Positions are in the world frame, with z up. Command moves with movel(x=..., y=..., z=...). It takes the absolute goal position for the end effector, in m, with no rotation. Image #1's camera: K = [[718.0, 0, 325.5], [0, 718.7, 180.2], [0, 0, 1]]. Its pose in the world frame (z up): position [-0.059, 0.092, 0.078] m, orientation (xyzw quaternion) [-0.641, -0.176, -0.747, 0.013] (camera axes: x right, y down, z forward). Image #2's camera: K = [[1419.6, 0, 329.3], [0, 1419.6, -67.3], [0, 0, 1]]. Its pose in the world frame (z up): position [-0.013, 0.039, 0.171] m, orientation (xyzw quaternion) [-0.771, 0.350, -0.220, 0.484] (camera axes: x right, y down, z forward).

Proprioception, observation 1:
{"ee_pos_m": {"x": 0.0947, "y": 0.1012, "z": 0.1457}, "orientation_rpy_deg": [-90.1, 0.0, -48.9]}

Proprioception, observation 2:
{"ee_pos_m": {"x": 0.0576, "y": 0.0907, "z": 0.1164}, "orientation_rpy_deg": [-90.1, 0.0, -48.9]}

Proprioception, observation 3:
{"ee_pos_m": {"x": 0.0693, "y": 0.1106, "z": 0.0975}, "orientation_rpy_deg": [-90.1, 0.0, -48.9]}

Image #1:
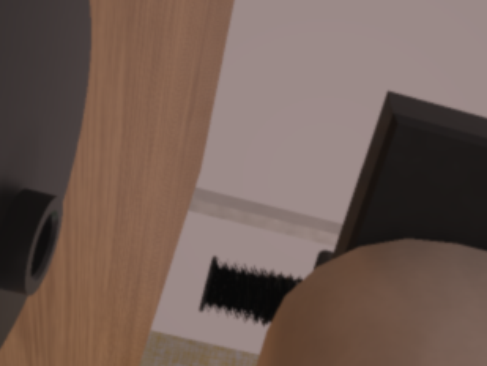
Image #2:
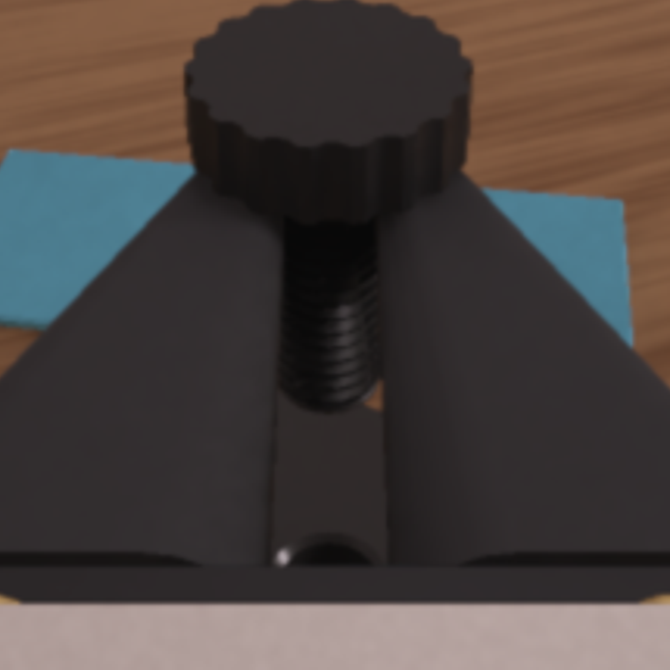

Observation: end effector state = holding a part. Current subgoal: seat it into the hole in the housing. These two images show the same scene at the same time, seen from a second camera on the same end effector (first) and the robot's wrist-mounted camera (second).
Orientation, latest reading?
[-90.1, 0.0, -48.9]
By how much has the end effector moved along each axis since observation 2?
{"x": 0.0117, "y": 0.0199, "z": -0.0189}
